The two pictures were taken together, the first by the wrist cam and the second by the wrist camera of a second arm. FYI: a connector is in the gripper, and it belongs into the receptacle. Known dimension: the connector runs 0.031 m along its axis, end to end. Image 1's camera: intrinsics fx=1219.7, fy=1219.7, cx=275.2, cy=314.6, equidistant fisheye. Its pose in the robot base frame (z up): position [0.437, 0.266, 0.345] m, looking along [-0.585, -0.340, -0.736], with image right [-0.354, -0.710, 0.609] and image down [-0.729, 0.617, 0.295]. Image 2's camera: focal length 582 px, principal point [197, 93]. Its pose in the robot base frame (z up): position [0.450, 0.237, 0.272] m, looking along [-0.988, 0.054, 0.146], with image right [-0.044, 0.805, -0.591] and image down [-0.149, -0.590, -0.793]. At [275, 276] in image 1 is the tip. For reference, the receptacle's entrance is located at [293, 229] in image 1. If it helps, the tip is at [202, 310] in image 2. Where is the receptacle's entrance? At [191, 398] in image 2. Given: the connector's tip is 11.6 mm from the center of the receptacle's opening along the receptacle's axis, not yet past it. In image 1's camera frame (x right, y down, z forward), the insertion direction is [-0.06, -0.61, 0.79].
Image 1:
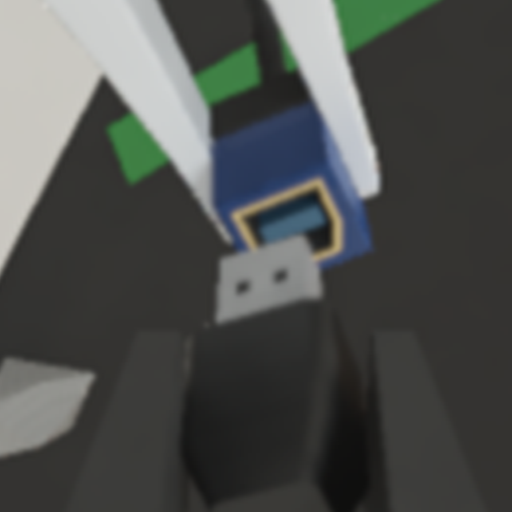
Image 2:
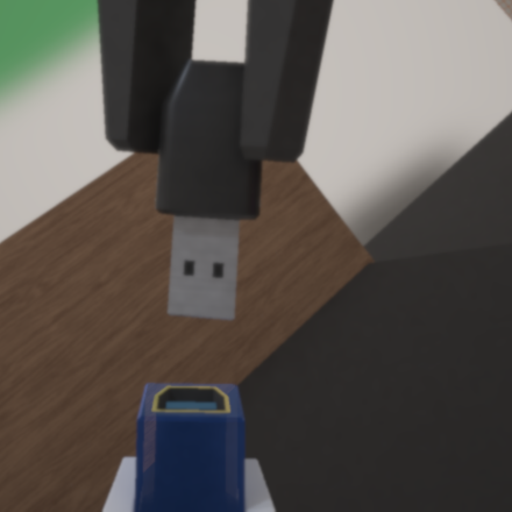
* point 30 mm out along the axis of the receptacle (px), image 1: [318, 431]
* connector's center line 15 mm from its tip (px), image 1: [275, 380]
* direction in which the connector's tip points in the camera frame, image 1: [0.00, -0.60, 0.80]
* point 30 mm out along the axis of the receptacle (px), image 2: [195, 164]
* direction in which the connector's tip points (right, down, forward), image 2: [-0.06, 0.99, -0.12]
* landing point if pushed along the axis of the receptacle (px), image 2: [200, 409]
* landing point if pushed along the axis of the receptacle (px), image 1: [269, 208]
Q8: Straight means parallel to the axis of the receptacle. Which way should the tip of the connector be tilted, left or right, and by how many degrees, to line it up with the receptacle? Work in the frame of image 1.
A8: Left, 3 degrees
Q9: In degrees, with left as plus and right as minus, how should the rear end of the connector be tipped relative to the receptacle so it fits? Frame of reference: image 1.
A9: -3°
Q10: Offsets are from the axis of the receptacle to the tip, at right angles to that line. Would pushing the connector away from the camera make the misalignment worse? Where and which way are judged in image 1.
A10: No
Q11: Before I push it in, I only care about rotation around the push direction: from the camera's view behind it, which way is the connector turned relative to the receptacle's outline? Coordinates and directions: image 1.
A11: Clockwise
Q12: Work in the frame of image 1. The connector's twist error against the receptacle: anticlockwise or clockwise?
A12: The twist error is clockwise.
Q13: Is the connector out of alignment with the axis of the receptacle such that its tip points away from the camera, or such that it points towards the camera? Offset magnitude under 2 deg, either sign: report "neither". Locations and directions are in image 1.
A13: neither
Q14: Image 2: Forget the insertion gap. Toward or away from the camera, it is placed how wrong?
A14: Too much toward the camera
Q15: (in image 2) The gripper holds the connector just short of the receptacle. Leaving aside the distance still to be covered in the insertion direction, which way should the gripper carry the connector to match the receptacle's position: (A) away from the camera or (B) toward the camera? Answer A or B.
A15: A
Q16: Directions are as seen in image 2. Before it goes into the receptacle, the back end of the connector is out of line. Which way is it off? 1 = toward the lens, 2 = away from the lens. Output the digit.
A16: 1
